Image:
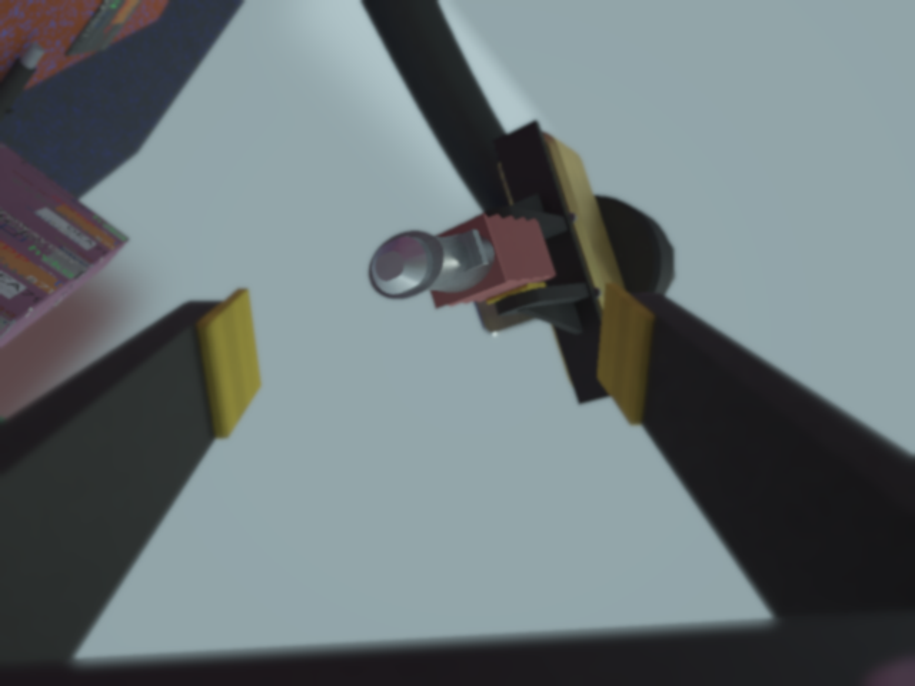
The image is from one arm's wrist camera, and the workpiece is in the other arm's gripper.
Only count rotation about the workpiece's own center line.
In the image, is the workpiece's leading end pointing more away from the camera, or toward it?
Toward
